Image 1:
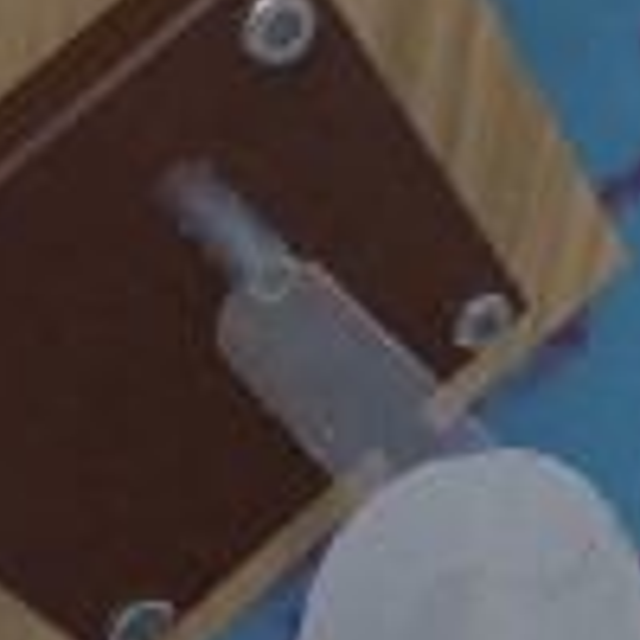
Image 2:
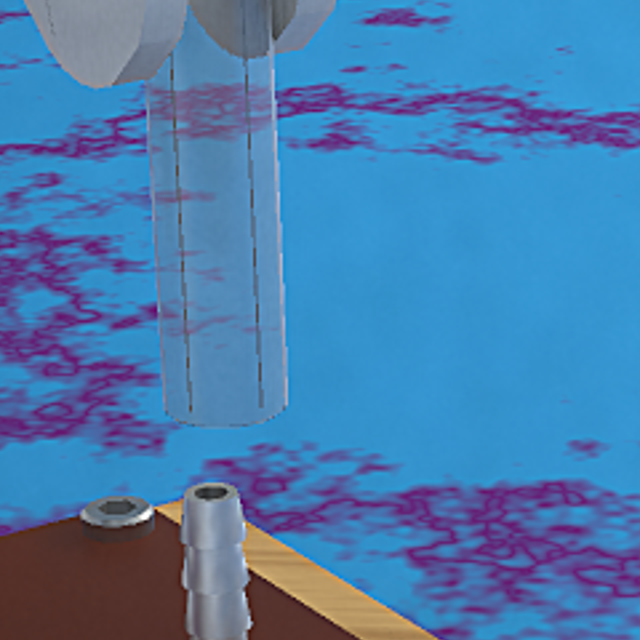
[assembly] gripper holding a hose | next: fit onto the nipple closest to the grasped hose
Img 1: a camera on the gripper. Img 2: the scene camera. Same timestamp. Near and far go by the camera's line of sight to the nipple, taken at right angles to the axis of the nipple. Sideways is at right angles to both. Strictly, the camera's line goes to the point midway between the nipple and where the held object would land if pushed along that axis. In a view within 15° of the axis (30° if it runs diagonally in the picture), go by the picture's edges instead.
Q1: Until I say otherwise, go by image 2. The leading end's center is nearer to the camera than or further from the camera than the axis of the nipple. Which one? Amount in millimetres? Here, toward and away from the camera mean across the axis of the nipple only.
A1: 3.3 mm further
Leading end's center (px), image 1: (273, 313)
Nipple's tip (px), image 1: (275, 278)
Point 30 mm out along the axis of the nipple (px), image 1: (488, 494)
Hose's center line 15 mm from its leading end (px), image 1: (377, 421)
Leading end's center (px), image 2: (226, 407)
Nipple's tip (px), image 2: (211, 492)
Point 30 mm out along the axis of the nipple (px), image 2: (191, 124)
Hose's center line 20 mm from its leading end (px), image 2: (213, 163)
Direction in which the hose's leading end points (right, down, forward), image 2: [0.03, 0.94, 0.35]
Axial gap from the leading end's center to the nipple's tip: 5.9 mm
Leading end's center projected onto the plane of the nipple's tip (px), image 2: (229, 475)
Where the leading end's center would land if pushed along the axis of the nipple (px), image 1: (236, 275)
